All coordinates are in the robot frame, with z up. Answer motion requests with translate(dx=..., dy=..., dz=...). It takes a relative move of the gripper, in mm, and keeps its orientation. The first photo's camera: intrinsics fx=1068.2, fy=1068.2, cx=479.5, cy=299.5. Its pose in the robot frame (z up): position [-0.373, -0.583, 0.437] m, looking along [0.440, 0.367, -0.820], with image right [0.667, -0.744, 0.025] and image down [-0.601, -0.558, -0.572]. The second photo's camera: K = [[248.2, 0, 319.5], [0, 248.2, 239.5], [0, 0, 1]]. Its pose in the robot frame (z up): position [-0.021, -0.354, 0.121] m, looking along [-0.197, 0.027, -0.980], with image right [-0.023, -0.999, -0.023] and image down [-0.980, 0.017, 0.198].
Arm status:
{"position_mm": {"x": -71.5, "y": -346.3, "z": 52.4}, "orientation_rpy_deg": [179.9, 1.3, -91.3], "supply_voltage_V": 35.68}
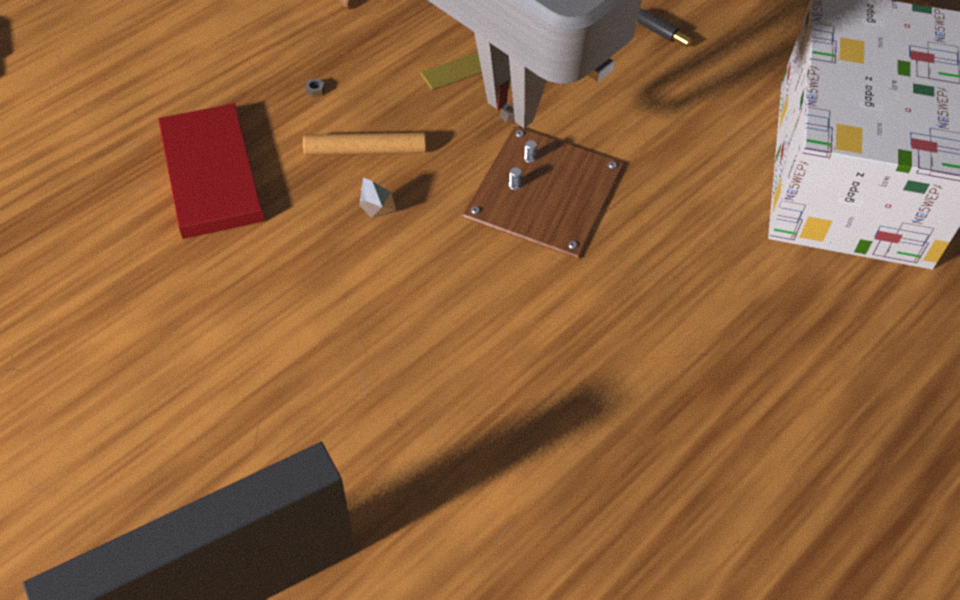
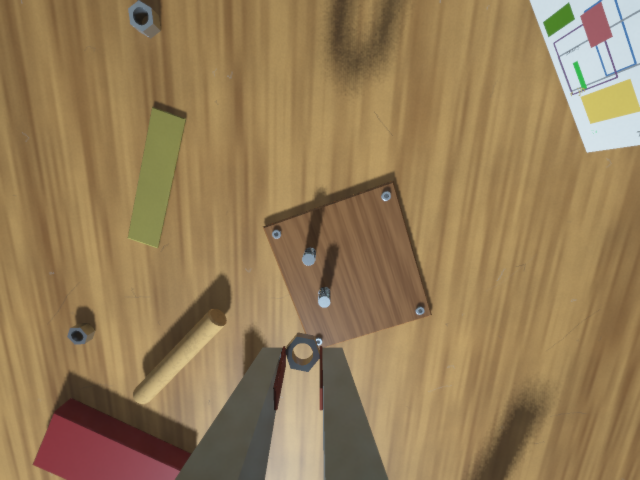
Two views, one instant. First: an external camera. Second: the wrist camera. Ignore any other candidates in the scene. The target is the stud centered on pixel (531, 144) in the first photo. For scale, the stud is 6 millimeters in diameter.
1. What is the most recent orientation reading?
[179.9, 1.3, -91.3]
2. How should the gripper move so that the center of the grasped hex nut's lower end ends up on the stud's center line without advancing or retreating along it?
translate(dx=20.2, dy=0.1, dz=0.0)
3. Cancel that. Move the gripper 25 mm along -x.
translate(dx=-25.0, dy=0.0, dz=0.0)
